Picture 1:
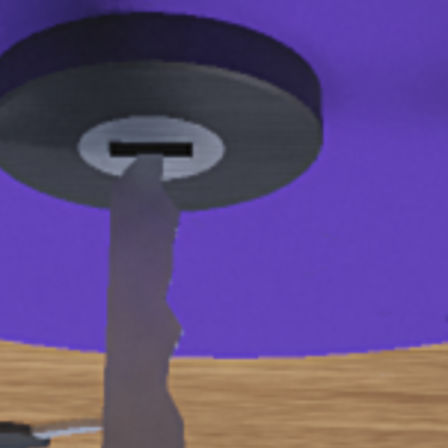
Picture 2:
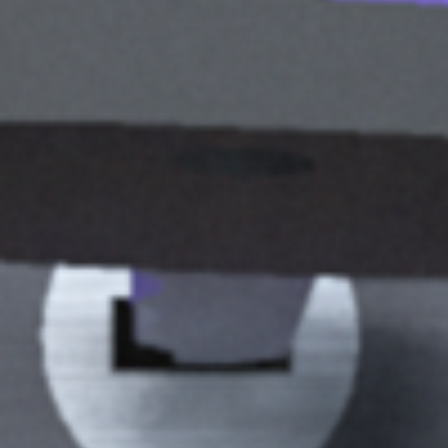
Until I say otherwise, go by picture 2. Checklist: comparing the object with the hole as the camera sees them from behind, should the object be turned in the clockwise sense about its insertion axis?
No
